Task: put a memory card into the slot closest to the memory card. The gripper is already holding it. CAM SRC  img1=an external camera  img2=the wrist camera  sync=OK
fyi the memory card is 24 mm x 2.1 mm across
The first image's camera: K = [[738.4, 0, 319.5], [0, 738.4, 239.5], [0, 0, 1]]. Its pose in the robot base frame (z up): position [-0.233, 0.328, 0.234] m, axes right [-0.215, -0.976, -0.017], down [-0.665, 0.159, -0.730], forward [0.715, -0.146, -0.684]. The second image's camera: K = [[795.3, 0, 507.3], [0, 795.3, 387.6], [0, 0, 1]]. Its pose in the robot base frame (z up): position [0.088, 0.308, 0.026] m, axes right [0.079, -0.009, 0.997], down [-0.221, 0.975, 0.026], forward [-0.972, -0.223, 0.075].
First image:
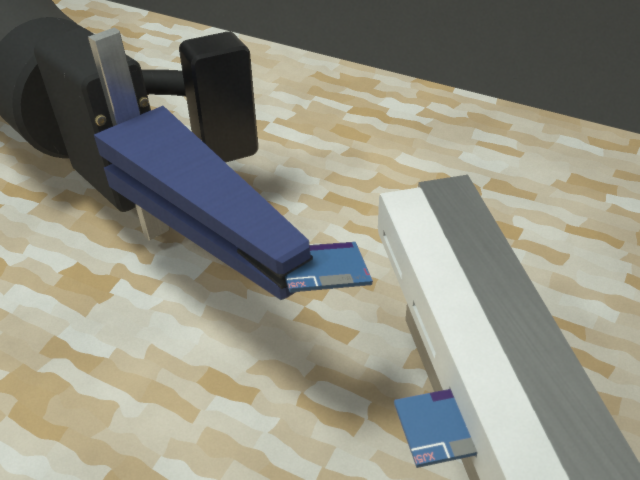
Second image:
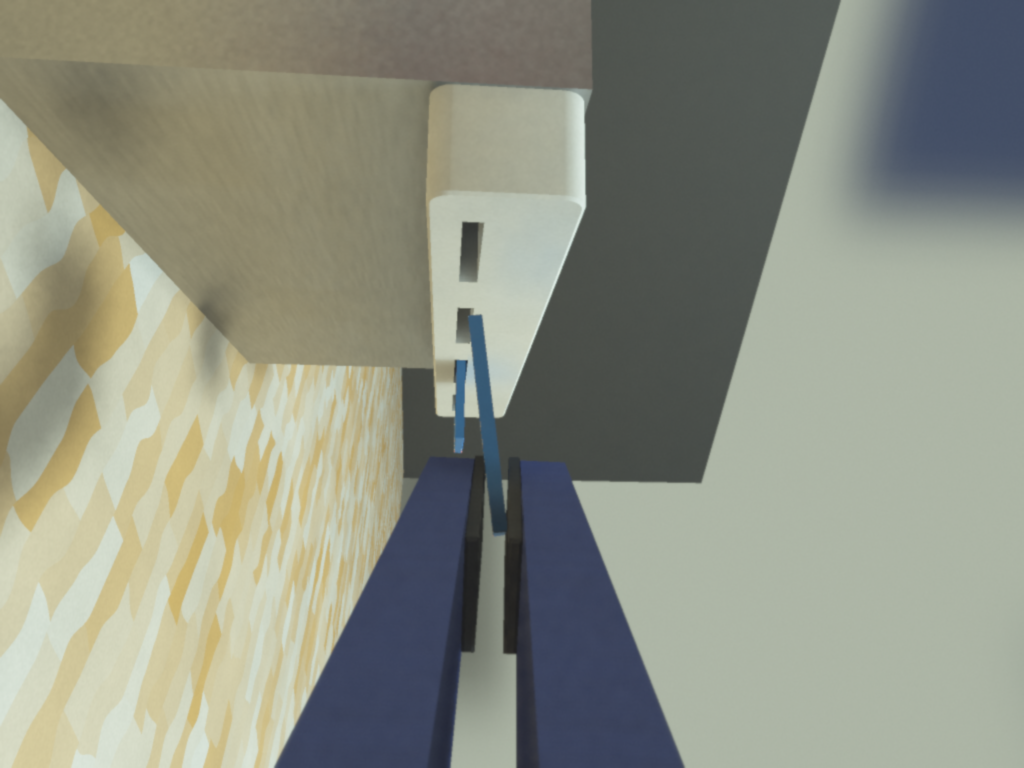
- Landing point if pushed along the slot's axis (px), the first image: (394, 257)
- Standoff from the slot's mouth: 13 mm
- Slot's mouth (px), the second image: (470, 254)
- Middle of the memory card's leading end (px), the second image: (476, 336)
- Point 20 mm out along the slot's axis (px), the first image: (343, 262)
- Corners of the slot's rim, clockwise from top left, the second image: (462, 221), (484, 222), (477, 282), (458, 281)

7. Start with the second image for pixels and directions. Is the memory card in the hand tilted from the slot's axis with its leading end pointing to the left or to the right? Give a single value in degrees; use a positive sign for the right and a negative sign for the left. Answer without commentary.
-7.4

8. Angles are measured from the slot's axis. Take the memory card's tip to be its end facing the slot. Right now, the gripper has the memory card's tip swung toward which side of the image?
Left
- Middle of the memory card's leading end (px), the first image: (363, 262)
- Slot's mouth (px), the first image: (392, 253)

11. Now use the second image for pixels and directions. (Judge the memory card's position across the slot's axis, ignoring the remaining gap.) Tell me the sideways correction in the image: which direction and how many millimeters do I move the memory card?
Left, 1 mm
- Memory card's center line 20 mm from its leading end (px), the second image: (490, 457)
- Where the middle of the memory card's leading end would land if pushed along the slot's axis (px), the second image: (477, 263)

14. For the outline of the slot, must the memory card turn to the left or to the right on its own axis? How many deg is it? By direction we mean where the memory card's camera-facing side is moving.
3.4° right

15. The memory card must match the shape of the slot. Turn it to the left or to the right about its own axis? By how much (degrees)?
3.4° right
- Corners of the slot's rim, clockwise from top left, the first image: (383, 230), (401, 273), (401, 279), (383, 235)
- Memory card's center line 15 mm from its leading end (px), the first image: (326, 265)
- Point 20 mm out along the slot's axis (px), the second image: (467, 374)

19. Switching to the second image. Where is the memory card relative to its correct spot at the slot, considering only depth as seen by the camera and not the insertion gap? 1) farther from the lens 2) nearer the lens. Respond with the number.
1

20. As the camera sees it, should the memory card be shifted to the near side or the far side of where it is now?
the near side

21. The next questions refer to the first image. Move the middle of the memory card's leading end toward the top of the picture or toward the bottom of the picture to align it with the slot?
Up

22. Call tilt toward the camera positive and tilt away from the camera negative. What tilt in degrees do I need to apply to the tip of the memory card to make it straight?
+5.9°

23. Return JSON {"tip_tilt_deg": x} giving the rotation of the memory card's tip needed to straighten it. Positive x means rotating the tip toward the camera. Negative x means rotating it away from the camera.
{"tip_tilt_deg": 5.9}
